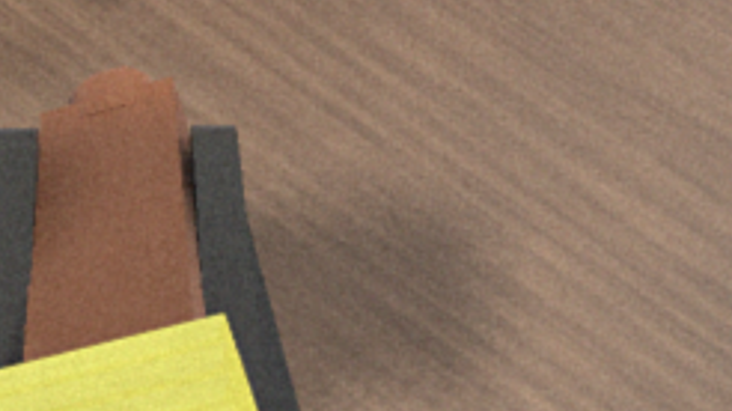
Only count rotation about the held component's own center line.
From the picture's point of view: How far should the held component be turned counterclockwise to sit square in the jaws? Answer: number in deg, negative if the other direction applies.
-16
